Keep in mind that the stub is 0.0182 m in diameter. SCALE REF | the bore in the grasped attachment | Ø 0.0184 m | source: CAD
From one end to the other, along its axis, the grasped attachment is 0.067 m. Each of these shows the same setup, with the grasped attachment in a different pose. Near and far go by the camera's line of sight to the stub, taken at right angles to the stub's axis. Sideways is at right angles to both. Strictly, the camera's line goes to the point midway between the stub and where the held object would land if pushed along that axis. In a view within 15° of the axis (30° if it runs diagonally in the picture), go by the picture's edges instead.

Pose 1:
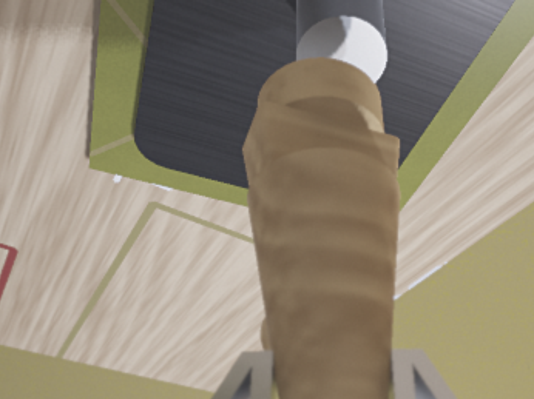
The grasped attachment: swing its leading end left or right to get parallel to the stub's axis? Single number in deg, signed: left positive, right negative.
-2

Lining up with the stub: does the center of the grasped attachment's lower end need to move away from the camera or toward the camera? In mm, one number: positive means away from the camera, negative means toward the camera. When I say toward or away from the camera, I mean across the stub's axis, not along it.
2.2
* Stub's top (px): (341, 59)
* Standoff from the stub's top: 16.0 mm

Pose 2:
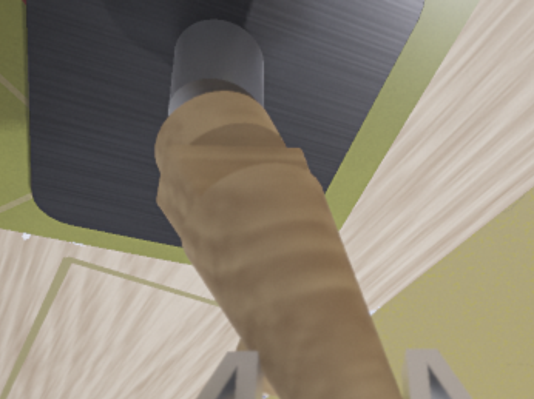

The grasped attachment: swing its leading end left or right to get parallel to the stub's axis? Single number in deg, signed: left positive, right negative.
-21

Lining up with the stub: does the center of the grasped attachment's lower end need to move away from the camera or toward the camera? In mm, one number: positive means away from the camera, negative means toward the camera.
-0.1
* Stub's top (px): (216, 119)
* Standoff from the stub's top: 6.9 mm

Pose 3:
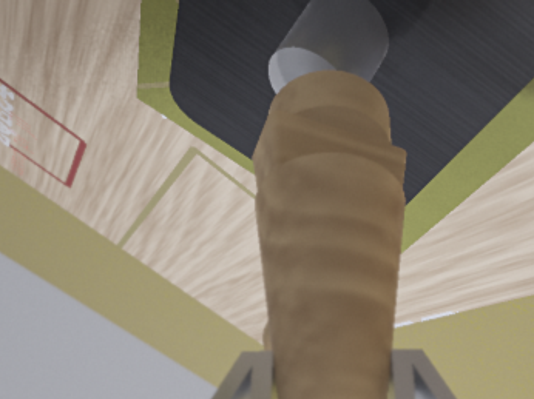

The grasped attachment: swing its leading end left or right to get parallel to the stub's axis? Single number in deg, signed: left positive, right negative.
-22
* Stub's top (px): (309, 89)
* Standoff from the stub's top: 5.2 mm
